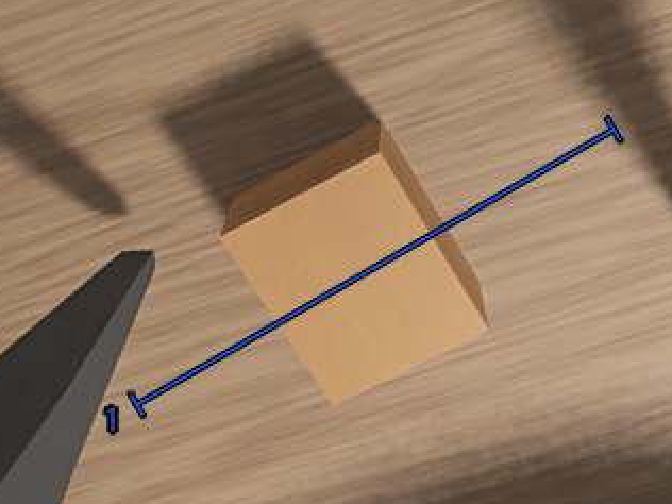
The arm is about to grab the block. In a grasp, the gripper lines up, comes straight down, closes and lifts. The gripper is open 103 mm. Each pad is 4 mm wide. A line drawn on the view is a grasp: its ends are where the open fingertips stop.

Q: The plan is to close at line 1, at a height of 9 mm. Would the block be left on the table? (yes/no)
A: no
